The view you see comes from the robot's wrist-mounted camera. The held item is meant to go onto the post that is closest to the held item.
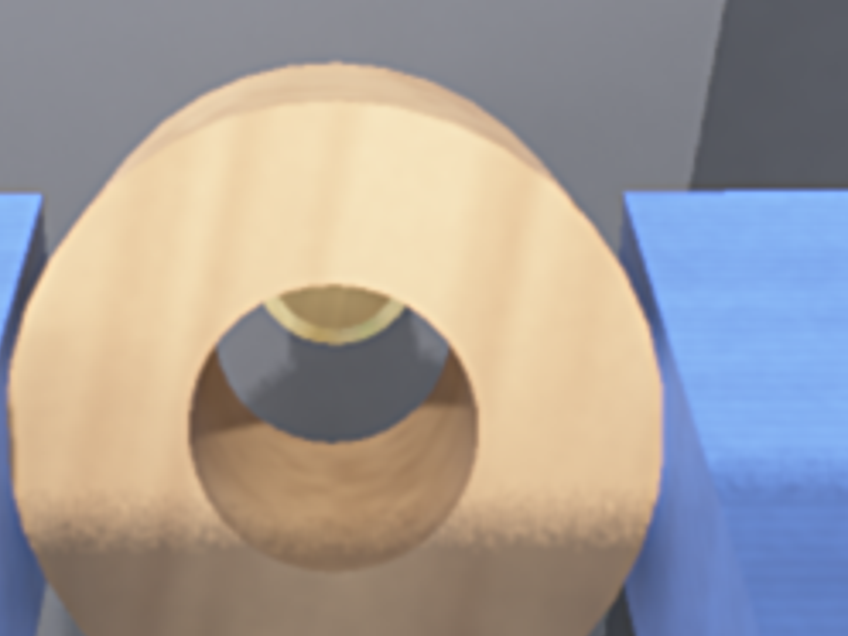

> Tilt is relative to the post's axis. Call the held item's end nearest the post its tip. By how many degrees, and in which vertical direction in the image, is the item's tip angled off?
2° up

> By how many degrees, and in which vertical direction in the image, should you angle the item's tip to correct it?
2° down

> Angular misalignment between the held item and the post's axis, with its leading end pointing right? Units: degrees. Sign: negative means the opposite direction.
1

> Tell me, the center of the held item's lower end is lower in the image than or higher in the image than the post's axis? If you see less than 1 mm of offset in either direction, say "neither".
neither

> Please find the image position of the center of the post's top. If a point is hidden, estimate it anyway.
(335, 263)

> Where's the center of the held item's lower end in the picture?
(332, 327)

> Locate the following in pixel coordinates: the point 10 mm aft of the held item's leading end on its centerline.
(332, 385)

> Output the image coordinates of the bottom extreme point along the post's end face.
(335, 329)

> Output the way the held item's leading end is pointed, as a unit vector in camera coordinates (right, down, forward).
[0.03, -0.04, 1.00]

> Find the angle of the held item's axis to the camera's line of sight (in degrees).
14°

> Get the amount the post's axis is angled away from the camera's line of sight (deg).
11°

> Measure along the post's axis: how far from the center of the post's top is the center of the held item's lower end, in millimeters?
Unclear from nearly end-on: probably 12 to 23 mm. A look from the side would settle it.

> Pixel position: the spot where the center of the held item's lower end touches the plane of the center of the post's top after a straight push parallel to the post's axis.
(329, 267)
